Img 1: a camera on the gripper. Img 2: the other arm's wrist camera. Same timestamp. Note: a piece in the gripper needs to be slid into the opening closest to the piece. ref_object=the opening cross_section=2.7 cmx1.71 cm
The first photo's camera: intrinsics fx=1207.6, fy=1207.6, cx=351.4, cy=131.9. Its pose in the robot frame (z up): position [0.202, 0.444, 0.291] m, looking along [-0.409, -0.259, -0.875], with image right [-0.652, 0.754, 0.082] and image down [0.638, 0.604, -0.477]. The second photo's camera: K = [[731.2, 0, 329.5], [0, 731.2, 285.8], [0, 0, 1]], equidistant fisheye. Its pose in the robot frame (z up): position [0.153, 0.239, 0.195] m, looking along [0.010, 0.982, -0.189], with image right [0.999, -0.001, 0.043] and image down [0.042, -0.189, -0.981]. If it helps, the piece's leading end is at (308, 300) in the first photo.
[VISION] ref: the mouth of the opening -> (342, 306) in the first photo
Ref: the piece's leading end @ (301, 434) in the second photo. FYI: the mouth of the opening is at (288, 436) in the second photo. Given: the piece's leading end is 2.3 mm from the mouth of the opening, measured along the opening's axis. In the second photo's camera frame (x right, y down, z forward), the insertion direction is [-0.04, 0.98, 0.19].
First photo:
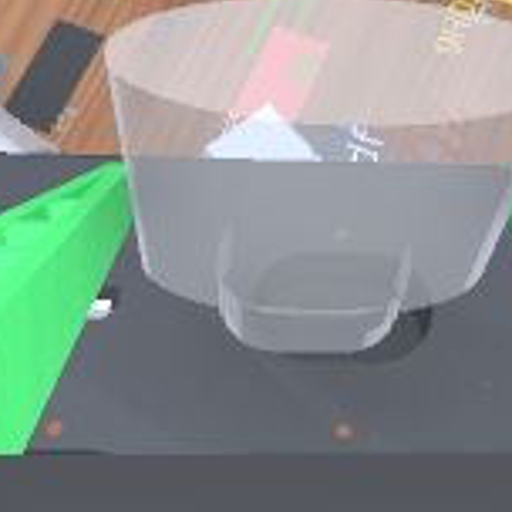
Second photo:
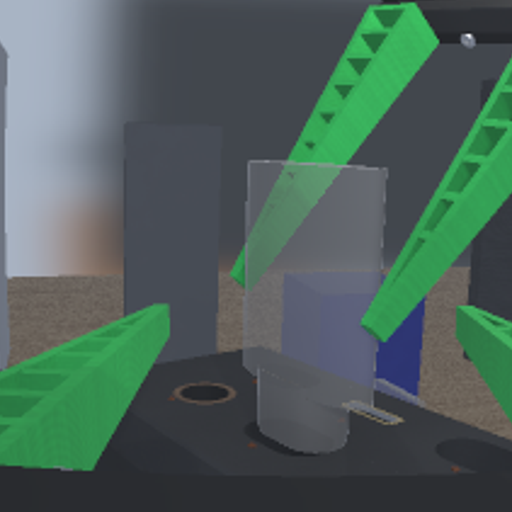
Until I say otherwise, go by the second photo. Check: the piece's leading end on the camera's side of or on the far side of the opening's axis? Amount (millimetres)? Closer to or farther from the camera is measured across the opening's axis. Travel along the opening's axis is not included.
Camera's side, 3.9 mm

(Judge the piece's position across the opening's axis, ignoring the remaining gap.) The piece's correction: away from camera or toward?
Away from the camera.

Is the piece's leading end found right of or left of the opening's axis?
Right

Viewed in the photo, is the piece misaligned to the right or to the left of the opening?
Right

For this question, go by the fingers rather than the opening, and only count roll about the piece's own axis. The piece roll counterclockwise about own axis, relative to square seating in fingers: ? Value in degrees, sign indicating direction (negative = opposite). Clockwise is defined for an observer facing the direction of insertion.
0
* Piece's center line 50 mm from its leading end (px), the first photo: (331, 139)
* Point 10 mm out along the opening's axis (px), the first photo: (347, 281)
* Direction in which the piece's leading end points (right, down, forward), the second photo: [-0.04, 0.98, 0.19]
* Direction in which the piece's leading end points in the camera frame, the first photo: [-0.08, 0.48, 0.87]
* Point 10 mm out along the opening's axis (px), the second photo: (289, 399)
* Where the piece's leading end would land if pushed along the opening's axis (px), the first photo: (308, 306)
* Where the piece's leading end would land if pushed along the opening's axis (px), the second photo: (301, 442)

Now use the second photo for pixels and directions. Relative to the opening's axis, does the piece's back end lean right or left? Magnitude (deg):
0°

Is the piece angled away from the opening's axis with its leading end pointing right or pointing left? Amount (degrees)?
0°
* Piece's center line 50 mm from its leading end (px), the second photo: (308, 235)
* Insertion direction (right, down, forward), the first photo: [-0.08, 0.48, 0.87]
